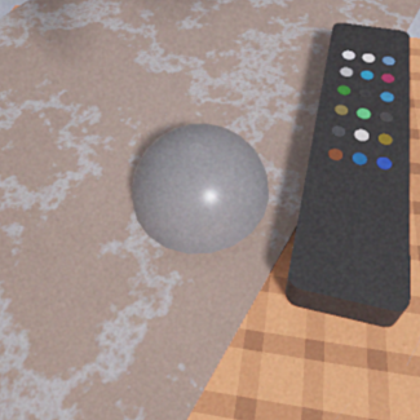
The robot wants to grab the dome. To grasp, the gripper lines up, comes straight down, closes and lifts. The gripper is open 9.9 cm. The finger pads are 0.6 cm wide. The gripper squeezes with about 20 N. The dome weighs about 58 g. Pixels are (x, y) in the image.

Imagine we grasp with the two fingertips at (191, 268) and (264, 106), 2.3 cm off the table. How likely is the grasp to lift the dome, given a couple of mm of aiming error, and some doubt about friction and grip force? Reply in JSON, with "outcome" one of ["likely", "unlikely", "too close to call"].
{"outcome": "unlikely"}
